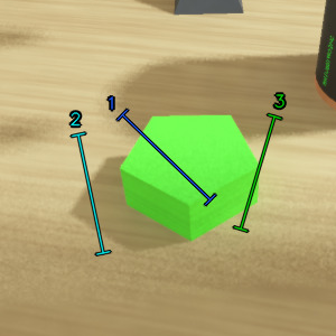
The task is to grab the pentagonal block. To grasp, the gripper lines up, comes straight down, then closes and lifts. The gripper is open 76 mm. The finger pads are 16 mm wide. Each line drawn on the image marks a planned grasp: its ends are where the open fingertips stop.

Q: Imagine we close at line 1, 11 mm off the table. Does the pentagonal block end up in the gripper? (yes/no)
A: no
